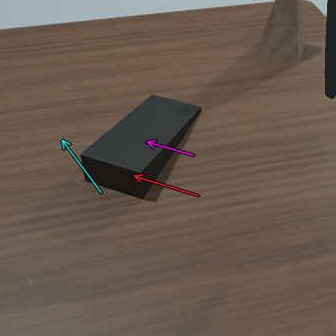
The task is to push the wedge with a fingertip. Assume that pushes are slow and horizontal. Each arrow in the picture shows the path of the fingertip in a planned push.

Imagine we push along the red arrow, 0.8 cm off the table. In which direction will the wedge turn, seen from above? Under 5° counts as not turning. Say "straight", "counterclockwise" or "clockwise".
clockwise

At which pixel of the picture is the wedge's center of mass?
[139, 145]

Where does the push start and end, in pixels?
From [198, 195] to [134, 176]
